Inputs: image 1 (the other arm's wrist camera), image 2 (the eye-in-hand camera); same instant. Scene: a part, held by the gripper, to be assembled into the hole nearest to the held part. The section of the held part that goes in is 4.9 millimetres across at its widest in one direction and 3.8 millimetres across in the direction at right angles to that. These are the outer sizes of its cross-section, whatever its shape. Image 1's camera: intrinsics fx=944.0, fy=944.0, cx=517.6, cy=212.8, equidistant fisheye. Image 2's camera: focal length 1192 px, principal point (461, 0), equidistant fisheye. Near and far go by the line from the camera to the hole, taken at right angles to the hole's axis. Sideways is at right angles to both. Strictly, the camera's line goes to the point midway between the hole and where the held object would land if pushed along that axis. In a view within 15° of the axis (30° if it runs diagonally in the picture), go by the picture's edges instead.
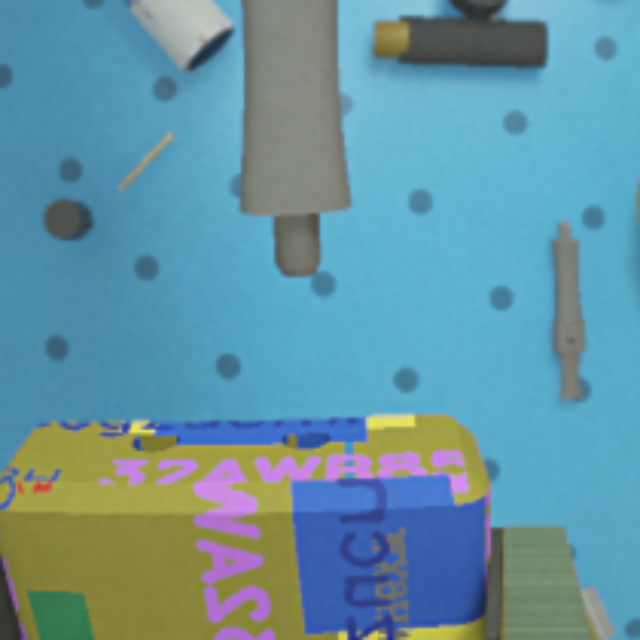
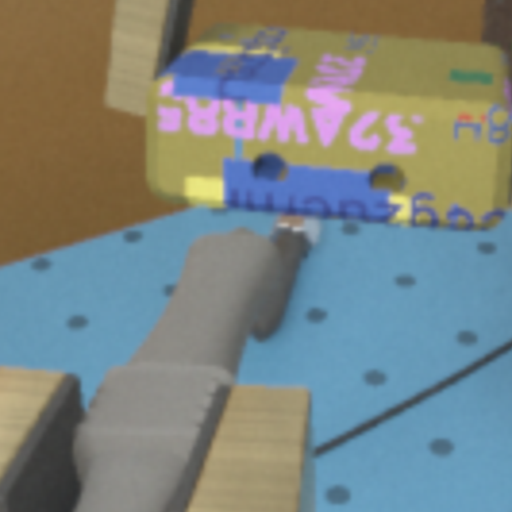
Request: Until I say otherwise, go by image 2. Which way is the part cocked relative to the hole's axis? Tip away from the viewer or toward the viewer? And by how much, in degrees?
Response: 0°
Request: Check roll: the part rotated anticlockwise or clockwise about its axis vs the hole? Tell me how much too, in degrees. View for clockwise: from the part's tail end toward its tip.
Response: anticlockwise, 7°
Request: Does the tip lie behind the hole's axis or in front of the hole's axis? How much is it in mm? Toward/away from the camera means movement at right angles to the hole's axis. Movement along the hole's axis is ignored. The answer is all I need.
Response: behind, 3.3 mm
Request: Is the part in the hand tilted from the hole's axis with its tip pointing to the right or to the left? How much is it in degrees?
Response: 0°
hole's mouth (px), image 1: (305, 438)
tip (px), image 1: (298, 273)
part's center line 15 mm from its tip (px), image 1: (292, 129)
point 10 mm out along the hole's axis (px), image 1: (299, 350)
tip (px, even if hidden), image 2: (244, 241)
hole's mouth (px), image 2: (269, 170)
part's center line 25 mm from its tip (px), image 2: (203, 330)
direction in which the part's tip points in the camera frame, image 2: [0.01, -0.20, 0.98]
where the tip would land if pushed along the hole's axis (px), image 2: (268, 193)
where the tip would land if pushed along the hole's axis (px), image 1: (307, 425)
